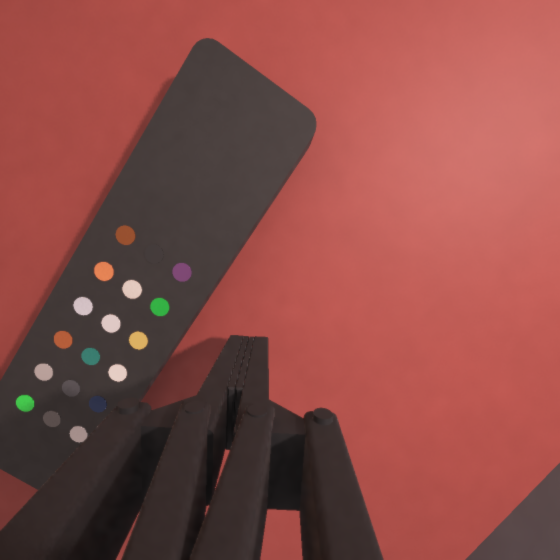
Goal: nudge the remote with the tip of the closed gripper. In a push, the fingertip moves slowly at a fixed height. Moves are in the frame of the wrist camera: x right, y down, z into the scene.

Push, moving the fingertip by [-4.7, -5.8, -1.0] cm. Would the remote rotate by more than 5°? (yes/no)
yes

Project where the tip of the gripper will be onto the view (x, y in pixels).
[121, 210]
